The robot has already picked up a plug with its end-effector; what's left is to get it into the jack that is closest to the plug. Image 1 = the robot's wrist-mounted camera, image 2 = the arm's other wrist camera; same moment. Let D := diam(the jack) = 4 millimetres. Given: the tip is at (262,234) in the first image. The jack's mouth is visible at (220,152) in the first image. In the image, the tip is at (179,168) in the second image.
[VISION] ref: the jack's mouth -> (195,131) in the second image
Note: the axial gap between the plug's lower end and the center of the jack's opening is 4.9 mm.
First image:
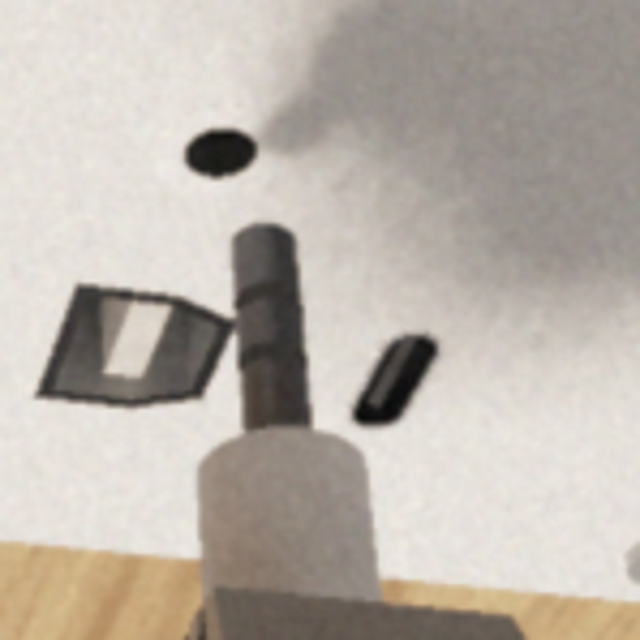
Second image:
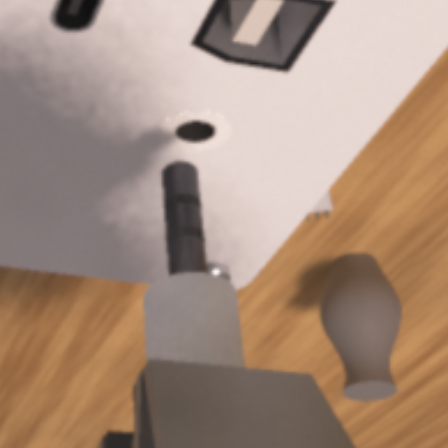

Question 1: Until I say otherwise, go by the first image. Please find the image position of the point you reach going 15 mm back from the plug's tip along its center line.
(283,490)

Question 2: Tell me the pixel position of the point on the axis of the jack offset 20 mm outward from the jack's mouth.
(258,465)

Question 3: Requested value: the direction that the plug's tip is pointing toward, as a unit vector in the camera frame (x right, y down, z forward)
[-0.03, -0.78, 0.62]

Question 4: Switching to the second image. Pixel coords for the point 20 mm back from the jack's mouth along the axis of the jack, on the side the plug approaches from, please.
(203,321)

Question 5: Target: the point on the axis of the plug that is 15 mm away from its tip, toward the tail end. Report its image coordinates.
(190,307)

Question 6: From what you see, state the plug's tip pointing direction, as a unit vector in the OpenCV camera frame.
[-0.03, -0.78, 0.62]

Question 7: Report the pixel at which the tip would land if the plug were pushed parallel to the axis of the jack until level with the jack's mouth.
(178,124)

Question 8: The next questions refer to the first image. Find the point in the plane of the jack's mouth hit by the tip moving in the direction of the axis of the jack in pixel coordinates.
(253,165)

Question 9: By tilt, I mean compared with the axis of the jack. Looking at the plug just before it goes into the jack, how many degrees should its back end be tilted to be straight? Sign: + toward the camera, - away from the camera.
+5°

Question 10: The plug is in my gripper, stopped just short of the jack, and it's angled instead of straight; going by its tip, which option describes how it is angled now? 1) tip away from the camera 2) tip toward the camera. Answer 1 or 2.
2

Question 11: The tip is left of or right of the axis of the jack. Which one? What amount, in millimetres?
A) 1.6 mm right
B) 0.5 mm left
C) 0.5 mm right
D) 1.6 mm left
A

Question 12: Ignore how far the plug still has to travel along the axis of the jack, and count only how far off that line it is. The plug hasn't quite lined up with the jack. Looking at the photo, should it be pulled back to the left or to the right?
It should be pulled back to the left.

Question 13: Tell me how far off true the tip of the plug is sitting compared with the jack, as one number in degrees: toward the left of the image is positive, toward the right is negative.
-2°

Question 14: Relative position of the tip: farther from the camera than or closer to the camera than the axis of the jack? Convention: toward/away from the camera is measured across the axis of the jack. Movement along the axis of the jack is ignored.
Farther

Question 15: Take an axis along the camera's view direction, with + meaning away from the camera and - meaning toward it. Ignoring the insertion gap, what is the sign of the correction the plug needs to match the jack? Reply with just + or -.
-
